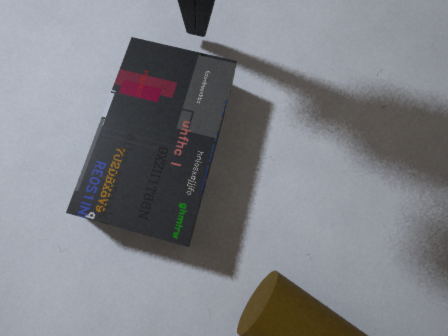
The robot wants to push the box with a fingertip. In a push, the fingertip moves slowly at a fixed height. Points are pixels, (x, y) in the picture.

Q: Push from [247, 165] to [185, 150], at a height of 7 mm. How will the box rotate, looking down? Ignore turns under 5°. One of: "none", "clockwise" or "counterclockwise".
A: none
